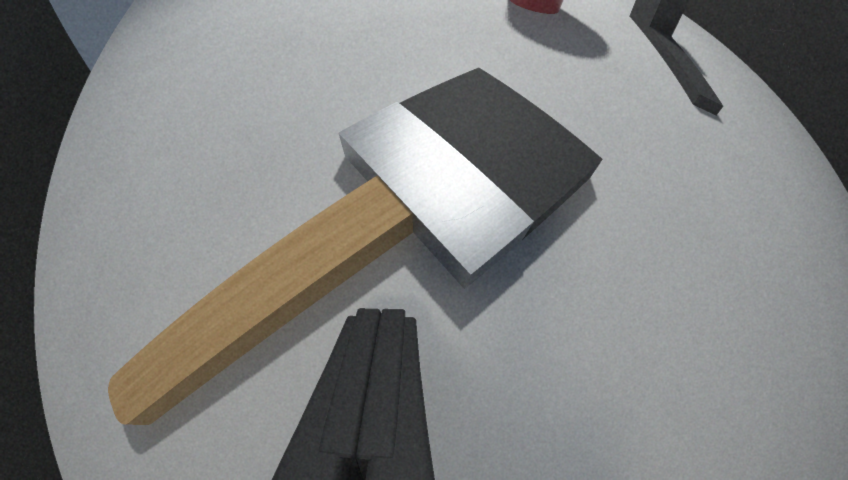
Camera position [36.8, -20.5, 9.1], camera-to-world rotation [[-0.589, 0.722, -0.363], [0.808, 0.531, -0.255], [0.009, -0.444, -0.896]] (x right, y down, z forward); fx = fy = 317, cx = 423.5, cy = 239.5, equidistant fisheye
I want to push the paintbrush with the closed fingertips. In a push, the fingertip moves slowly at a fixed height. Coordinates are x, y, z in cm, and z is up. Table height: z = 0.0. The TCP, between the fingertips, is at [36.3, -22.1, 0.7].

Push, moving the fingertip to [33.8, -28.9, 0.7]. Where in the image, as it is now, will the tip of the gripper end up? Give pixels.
[286, 160]

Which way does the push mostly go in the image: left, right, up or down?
up

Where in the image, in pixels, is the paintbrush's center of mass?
[398, 202]

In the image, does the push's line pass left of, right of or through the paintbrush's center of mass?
Left of it

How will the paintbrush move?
It slides, and turns clockwise by about 35° (seen from above).

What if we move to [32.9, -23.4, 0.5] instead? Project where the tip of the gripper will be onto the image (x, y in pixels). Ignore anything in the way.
[420, 221]
